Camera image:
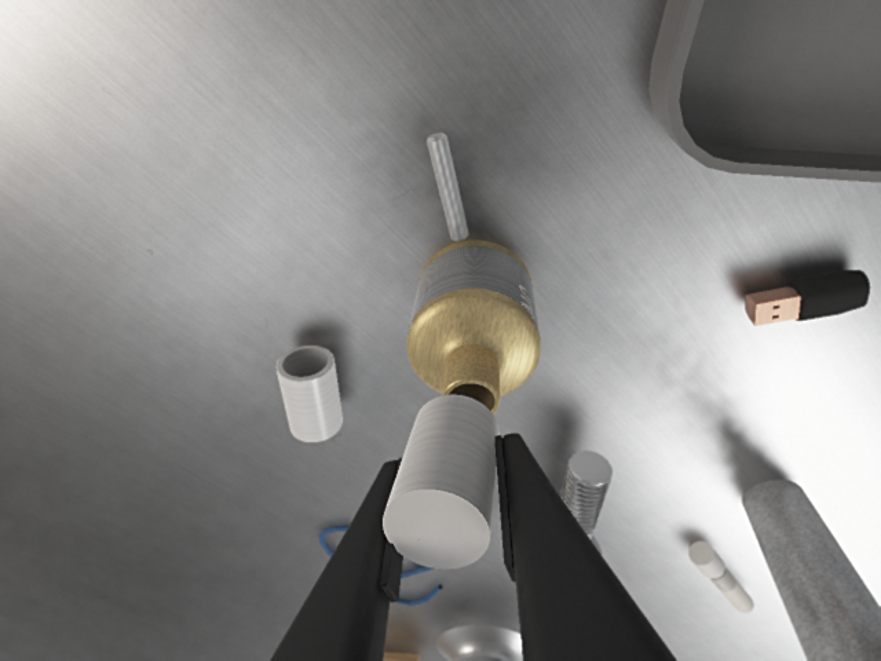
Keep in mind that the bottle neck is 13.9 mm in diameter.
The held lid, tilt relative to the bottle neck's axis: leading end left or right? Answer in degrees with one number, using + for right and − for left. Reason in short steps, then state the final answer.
Leading end at (456, 429)
20 mm back along its center line: (443, 493)
If it were straight, that would be at (452, 506)
The difference has a component of 9.0 px left
At about 5.19 px/mm, that's 9.0 / 5.19 = 1.7 mm
Its back end leans asin(1.7 / 20) = 5° that way, so its leading end points right
=> 5
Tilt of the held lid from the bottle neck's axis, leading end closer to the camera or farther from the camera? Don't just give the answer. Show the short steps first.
If it were straight, the held lid would be seen about 47° from end-on
It's seen about 38° from end-on
Its back end leans 47 - 38 = 9° closer to the camera, so its leading end points farther from the camera
=> Farther
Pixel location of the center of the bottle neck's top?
(471, 401)
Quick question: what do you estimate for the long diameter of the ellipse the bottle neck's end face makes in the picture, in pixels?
58 px
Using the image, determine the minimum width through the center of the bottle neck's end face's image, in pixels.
42 px
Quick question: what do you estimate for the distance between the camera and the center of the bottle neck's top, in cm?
12.4 cm
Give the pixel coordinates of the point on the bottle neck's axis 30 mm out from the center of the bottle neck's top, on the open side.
(467, 510)
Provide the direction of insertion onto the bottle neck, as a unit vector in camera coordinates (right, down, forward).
[0.07, -0.59, 0.81]
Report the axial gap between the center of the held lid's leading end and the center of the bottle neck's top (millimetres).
9.1 mm
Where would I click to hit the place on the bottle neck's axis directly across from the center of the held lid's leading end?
(470, 429)
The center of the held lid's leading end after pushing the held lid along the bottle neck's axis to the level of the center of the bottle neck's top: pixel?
(458, 401)
